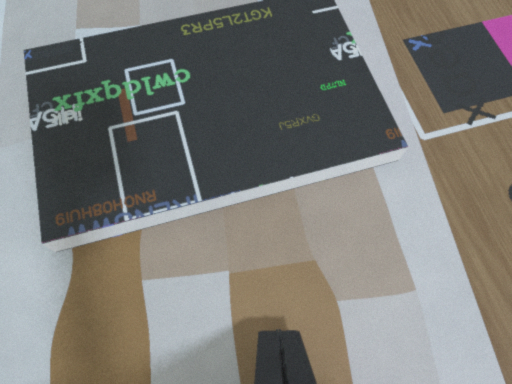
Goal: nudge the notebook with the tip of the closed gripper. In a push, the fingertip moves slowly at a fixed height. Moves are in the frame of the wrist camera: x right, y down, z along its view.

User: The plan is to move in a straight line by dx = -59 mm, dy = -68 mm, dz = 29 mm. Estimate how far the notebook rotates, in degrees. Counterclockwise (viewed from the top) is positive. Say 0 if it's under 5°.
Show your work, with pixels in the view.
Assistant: The push goes from (278, 336) to (135, 152).
In the view, it goes mostly up.
The center of mass is at (207, 104).
The push's line passes left of the center of mass.
Pushing up, left of the center of mass, turns it clockwise.
Answer: -20

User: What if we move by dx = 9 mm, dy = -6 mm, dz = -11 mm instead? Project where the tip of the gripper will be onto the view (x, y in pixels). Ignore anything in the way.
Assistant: (307, 331)

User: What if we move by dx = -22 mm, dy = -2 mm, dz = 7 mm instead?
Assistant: (217, 324)

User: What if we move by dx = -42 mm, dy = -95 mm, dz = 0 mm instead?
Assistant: (159, 69)
